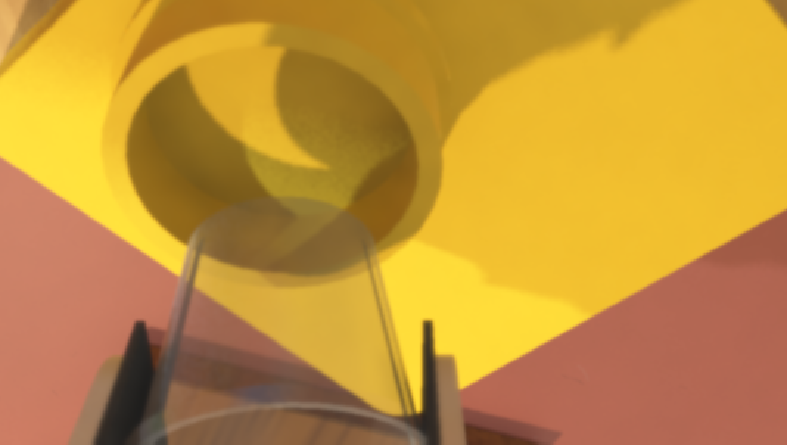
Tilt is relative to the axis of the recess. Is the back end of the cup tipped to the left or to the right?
right
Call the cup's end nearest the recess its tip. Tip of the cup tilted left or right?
Left
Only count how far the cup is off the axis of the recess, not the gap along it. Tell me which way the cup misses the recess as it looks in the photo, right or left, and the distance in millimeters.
Right, 2.9 millimeters
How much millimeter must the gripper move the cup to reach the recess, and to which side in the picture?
2.9 mm to the left
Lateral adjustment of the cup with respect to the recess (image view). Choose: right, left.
Left
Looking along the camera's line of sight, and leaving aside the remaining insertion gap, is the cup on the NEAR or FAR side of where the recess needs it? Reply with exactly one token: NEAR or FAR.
FAR
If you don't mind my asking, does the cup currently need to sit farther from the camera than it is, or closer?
closer
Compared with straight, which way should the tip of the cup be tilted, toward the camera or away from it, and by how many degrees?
Away from the camera, 8°
